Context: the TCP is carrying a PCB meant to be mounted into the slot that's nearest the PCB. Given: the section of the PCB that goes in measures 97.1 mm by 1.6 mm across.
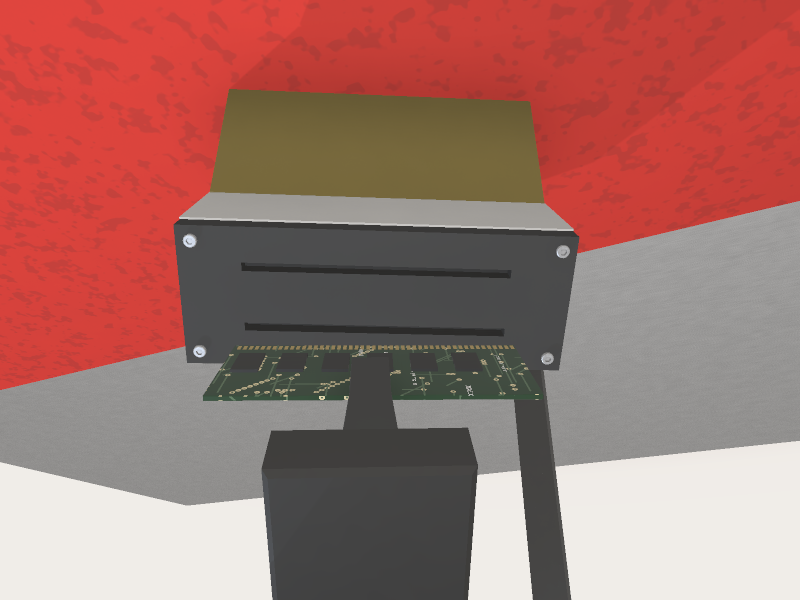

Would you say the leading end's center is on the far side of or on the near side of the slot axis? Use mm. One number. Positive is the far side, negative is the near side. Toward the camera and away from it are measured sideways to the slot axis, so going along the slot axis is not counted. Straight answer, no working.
-2.2
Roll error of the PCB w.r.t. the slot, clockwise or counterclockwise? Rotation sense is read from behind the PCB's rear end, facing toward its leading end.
counterclockwise
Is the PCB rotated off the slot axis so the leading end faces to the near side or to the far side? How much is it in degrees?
5.8° to the far side
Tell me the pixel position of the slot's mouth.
[375, 329]
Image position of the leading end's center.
[375, 347]
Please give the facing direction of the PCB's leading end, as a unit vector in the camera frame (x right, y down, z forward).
[-0.03, -0.28, 0.96]
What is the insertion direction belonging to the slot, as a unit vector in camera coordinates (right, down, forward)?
[-0.03, -0.37, 0.93]
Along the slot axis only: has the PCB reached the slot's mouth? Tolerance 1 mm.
no
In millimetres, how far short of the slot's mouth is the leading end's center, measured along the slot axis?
19.8 mm
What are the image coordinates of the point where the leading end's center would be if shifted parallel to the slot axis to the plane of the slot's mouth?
[375, 324]
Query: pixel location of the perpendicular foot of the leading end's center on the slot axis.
[375, 353]
